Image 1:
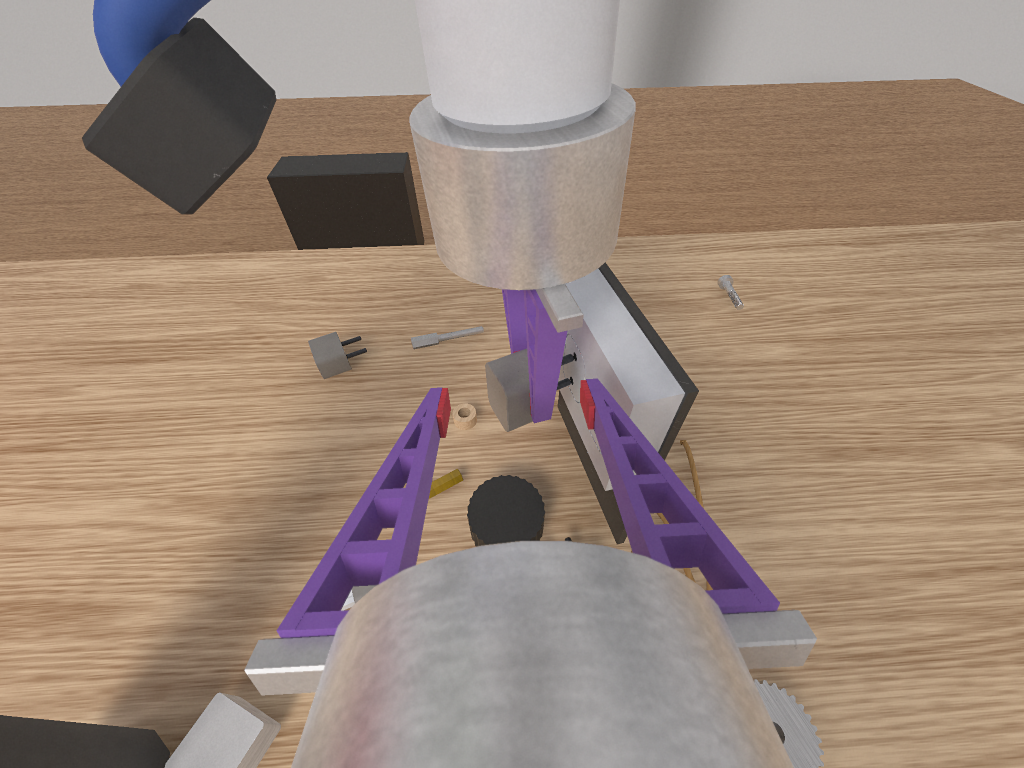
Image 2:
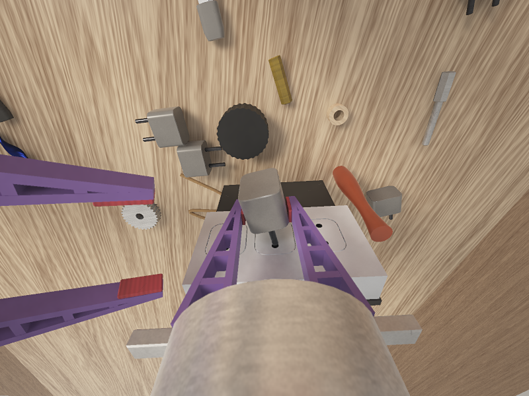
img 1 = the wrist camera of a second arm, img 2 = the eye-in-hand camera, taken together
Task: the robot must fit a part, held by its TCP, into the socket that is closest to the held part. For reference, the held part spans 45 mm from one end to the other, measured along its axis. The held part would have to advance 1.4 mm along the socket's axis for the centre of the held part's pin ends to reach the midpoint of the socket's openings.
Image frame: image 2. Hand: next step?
Tilt the part's rear end 11° to the right, pivoting on its tip. Then push it straight in.
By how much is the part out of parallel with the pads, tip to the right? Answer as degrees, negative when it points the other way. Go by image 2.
11
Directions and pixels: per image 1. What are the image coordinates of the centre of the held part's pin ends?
(570, 369)
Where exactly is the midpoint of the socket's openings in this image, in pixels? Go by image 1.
(573, 369)
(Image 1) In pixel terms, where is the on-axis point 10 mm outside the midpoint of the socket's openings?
(555, 372)
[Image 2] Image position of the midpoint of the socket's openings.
(274, 236)
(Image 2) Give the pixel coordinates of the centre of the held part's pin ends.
(274, 234)
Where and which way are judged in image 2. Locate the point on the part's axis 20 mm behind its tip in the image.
(268, 213)
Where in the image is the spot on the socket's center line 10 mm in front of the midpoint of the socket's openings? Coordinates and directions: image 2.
(274, 225)
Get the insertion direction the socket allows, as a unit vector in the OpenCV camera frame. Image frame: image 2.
[0.05, 0.84, 0.54]
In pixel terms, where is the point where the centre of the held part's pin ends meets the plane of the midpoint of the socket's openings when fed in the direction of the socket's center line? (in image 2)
(274, 236)
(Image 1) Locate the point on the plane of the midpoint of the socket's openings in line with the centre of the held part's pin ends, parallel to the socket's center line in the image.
(573, 369)
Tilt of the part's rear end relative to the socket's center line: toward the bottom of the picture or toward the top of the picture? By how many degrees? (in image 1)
Down, 9°
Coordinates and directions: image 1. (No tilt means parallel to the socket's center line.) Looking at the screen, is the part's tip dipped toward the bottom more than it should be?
No
